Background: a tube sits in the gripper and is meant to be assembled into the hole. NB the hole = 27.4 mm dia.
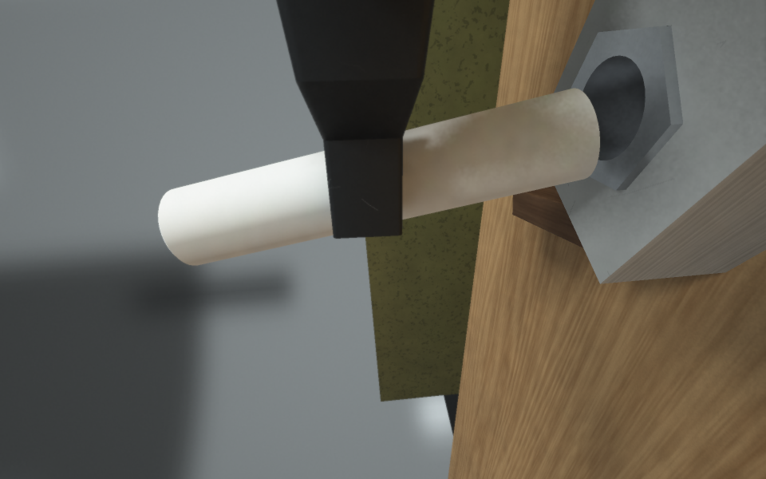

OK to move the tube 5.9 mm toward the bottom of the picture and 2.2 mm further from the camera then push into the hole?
No. That move goes the wrong way. Tilt the tube's rear end 9.5 degrees toward the top of the picture and 6.3 degrees nearer to the camera, pivoting on its tip. Shift the tube 5.9 mm toward the top of the picture and 2.2 mm further from the camera. Then push it straight in.
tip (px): (575, 135)
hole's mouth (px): (606, 110)
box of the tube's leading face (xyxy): [556, 88, 599, 179]
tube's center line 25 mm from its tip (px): (485, 156)
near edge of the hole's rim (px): (644, 106)
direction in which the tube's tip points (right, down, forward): [0.97, -0.21, -0.11]
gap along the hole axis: 9.8 mm
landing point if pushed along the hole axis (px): (610, 132)
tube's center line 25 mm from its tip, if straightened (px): (487, 141)
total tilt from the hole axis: 11.3 degrees
